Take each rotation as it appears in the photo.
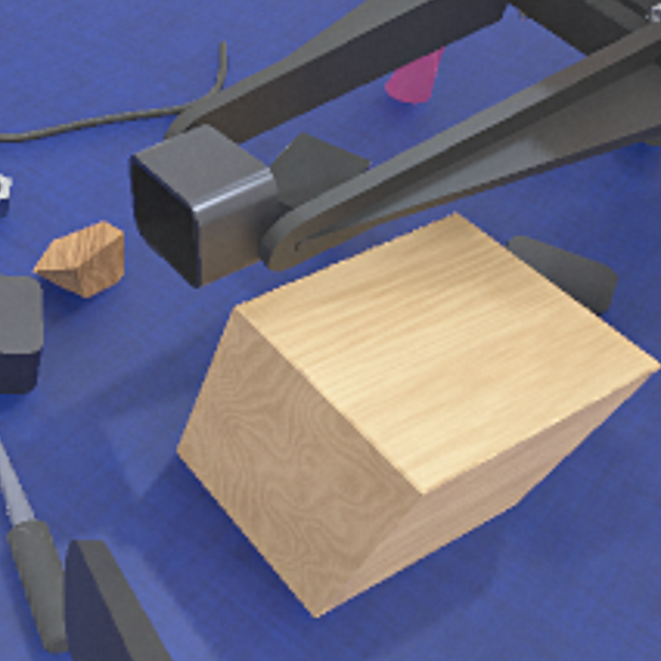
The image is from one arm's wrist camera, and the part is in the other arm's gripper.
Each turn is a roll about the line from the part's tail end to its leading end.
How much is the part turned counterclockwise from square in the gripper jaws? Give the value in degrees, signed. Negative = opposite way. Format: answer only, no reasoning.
15.6
